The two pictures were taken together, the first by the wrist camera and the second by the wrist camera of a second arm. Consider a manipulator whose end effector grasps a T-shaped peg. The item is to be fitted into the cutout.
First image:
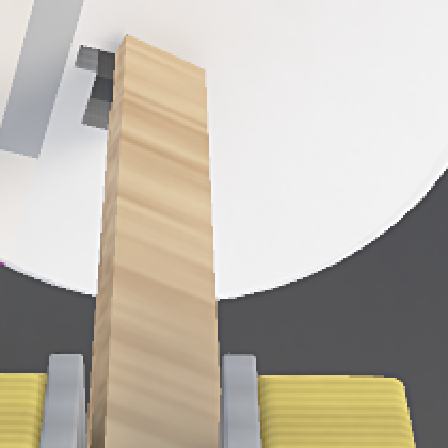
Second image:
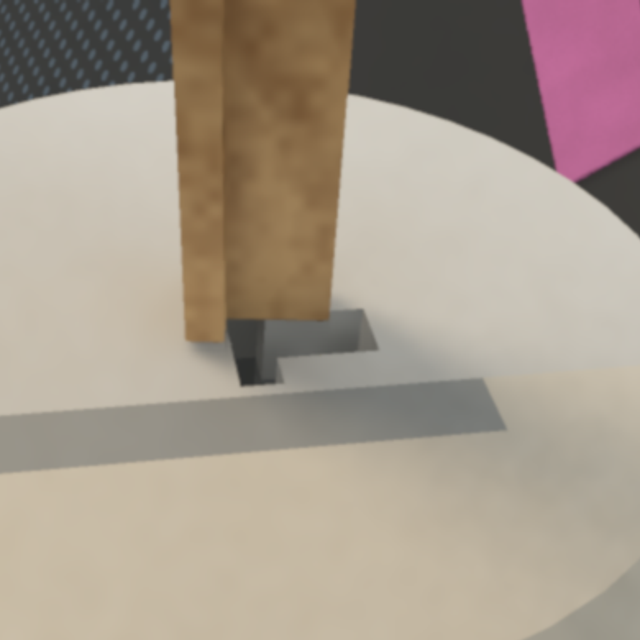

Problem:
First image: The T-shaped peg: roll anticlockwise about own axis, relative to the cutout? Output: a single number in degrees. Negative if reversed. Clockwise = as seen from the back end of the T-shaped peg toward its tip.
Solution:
-10.9
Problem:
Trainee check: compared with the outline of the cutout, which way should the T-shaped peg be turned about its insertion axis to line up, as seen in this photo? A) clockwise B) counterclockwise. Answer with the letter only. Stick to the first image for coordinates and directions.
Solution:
B
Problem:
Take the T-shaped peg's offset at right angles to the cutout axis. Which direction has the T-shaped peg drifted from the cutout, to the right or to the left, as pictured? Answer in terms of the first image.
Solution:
It has drifted to the right.
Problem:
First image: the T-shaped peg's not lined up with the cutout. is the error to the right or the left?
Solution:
to the right
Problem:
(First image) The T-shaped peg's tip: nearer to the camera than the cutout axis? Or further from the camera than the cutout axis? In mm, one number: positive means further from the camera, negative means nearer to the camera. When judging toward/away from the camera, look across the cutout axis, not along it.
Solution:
-1.2
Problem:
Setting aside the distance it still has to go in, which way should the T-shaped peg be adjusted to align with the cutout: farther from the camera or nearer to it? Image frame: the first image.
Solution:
Farther
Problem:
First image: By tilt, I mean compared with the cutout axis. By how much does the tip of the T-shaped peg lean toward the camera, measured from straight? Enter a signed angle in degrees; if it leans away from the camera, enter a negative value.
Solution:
-1.6°
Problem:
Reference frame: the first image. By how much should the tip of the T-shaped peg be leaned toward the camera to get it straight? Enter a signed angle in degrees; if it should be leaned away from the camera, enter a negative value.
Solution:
1.6°
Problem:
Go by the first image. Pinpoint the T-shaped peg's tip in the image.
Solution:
(146,84)
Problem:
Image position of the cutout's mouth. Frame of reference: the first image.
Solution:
(112,93)
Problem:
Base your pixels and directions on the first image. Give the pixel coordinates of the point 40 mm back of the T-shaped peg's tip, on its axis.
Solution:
(137,417)
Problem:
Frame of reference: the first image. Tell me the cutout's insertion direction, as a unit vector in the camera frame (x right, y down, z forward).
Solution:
[0.01, -0.59, 0.81]
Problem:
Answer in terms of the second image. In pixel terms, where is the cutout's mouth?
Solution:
(301,334)
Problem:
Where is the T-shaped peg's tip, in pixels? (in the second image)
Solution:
(259,303)
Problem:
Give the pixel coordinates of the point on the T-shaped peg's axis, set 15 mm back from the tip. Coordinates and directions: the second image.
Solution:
(265,20)
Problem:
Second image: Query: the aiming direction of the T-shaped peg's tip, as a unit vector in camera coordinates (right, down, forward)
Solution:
[-0.01, 0.68, 0.73]
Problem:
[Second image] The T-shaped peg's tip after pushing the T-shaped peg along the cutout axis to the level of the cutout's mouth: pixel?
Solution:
(258,307)
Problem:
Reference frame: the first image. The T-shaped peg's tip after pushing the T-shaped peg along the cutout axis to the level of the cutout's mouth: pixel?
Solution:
(146,82)
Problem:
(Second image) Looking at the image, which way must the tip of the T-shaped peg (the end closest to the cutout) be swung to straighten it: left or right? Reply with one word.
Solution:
left
